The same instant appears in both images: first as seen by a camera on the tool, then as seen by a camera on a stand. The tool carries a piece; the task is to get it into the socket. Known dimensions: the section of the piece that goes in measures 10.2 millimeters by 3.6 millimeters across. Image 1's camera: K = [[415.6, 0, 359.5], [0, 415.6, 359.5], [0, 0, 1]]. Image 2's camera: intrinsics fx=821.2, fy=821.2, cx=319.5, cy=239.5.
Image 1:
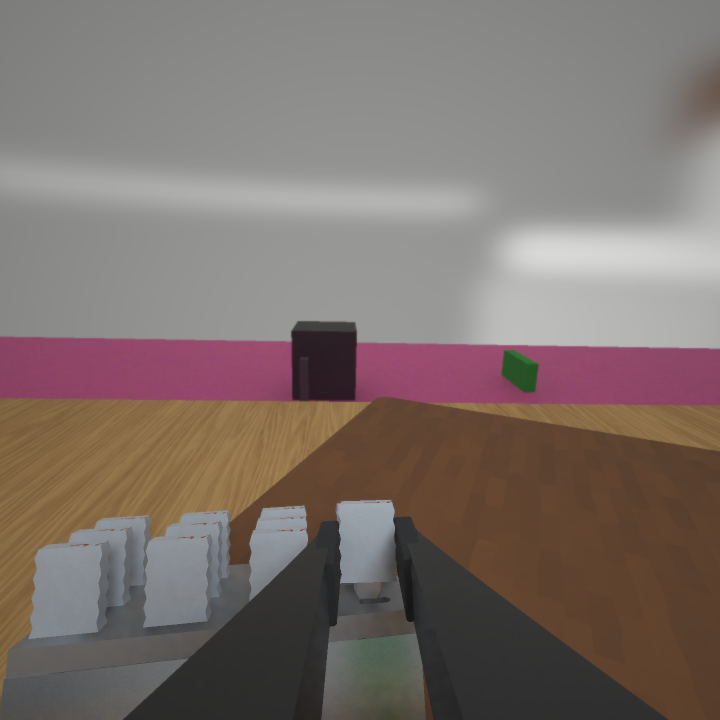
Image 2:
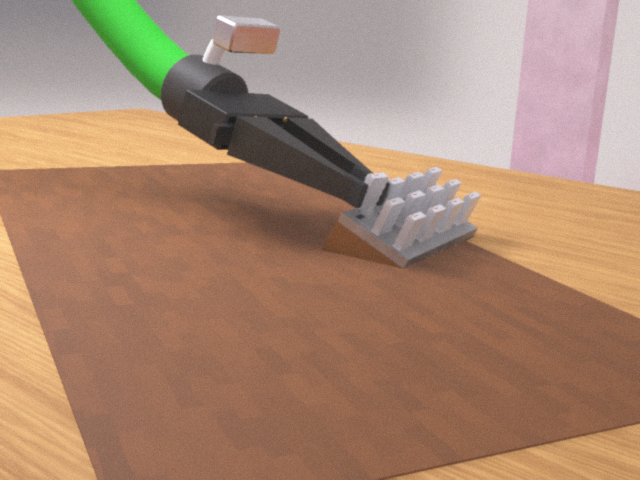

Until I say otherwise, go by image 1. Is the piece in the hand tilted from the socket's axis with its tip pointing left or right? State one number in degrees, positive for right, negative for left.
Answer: 0

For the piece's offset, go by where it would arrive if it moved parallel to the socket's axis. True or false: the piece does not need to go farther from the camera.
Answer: False

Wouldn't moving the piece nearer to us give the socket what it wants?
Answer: No

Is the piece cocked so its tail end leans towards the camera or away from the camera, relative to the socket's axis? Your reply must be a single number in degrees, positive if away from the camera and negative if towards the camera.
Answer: 0
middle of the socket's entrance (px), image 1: (374, 600)
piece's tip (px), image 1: (369, 596)
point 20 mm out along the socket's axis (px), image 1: (372, 540)
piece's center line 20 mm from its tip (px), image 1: (367, 535)
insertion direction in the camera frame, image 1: [0.03, 0.99, -0.15]
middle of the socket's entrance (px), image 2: (360, 216)
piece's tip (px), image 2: (361, 211)
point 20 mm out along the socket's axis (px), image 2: (371, 193)
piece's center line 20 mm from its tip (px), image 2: (372, 188)
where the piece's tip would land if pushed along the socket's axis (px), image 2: (359, 214)
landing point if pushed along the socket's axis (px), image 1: (369, 603)
